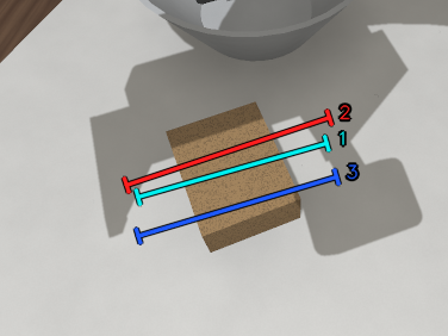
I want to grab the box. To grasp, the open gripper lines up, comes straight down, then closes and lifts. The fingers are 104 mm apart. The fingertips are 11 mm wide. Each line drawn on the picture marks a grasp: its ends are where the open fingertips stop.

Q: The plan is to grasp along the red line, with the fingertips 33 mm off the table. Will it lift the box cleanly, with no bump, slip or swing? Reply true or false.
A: false
